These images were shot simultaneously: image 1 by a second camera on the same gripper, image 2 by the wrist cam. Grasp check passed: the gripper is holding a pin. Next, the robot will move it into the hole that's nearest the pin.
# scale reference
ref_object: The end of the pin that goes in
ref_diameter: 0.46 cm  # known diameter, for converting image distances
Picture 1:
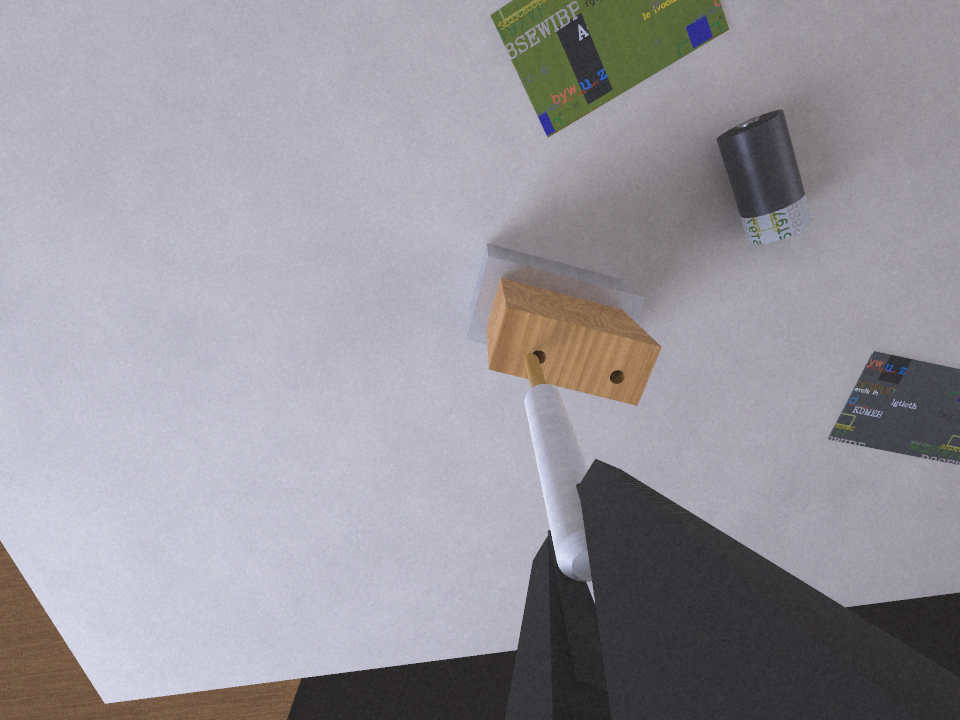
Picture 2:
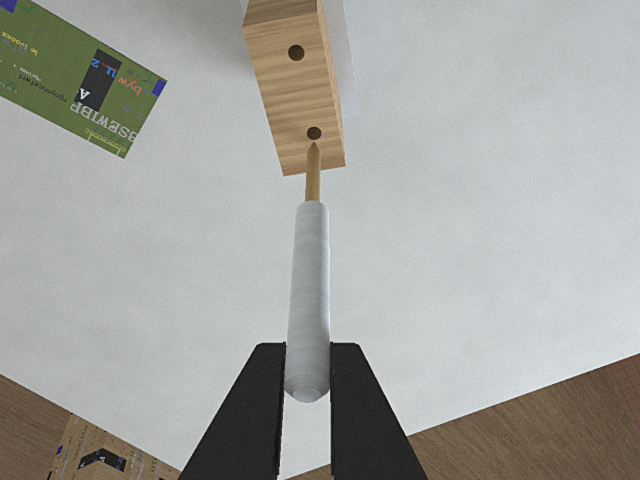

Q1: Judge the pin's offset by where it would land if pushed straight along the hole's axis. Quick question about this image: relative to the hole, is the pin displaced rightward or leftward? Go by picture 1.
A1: It's displaced leftward.
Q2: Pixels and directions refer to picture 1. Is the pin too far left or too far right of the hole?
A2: left
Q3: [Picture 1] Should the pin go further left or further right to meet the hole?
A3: right
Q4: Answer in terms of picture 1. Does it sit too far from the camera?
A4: No.
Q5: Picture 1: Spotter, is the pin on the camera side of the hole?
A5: Yes
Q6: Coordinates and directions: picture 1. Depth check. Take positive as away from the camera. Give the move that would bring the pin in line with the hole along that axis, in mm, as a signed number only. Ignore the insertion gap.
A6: +2.4
